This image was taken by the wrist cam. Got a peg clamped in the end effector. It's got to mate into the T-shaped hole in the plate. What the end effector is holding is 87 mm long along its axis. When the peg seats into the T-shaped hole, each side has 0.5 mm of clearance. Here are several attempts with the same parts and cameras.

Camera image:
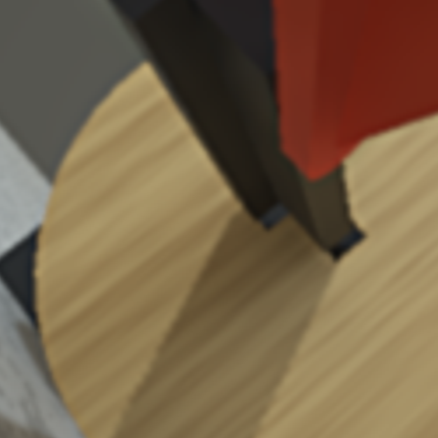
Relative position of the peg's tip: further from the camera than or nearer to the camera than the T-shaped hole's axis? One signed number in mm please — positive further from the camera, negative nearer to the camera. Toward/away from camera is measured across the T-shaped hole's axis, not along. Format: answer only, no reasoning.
0
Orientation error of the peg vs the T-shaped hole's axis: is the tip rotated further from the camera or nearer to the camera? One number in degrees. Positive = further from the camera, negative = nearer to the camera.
2
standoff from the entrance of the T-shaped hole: 3 mm

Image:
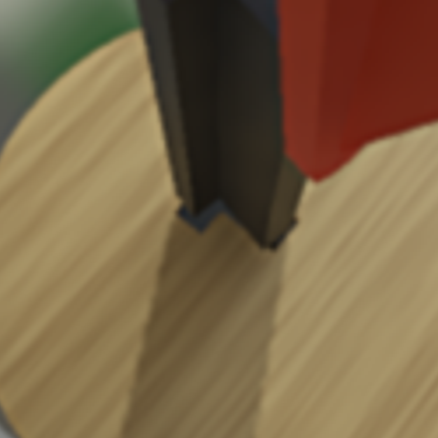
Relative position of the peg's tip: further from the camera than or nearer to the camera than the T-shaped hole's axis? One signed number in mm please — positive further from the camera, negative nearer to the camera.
0
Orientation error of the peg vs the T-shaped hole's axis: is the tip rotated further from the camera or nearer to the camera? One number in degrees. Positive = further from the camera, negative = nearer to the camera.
4
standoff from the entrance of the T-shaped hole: 3 mm

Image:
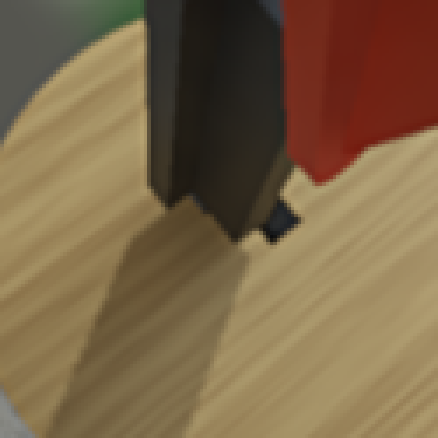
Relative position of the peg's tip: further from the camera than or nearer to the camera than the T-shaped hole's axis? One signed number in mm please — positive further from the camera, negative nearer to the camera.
-2
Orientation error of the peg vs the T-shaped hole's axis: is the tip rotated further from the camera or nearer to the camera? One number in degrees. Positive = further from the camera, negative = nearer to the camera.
4
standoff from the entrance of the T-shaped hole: 6 mm

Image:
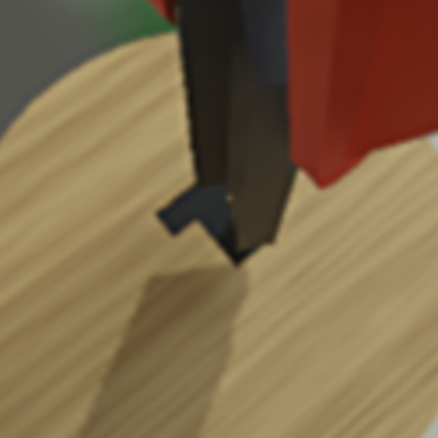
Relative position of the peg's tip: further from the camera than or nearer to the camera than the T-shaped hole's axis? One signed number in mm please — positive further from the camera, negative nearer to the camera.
-1
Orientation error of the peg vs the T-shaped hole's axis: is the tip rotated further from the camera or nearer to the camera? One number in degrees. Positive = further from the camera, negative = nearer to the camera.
4
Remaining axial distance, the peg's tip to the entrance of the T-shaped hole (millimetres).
Can't tell exactly from this far: probably 7 to 26 mm. A closer look would settle it.

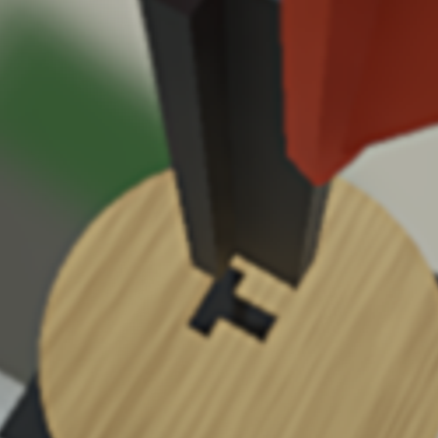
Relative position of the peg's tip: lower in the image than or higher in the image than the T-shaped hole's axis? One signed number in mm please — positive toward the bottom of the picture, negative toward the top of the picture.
3
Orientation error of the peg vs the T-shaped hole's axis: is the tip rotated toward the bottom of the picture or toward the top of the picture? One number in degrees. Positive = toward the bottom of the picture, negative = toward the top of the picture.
3
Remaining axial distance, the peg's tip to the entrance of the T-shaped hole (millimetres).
Can't tell exactly when looking along the axis: probably 57 to 82 mm. A look from the side would settle it.
